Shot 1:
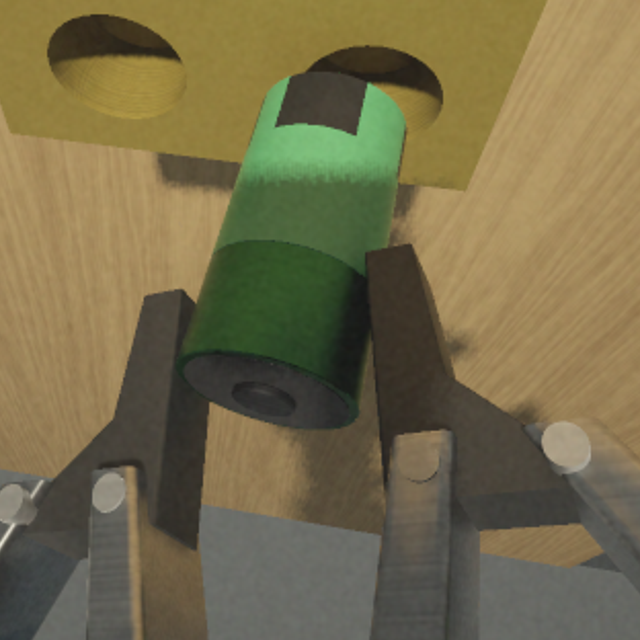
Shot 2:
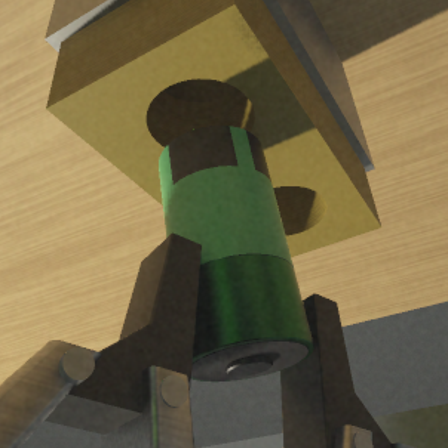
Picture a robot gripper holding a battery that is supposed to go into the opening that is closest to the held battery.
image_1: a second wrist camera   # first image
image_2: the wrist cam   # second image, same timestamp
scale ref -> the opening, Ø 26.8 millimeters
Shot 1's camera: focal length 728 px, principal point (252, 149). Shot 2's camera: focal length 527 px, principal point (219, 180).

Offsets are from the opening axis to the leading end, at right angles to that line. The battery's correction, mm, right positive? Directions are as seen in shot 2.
-2 mm
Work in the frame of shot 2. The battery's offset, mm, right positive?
2 mm
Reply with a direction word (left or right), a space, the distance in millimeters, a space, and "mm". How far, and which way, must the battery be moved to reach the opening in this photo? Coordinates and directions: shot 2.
left 2 mm
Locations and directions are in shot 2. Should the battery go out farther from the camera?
No
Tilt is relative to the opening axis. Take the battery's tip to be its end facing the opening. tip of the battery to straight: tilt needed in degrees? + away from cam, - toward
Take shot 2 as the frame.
+4.2°
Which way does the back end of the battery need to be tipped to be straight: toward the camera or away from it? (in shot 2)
The back end needs to be tipped toward the camera.
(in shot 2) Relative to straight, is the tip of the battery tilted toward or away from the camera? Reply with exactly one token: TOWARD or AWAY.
TOWARD
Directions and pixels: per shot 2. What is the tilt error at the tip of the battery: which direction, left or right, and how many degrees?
Left, 6.0°
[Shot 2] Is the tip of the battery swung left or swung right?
It's swung left.
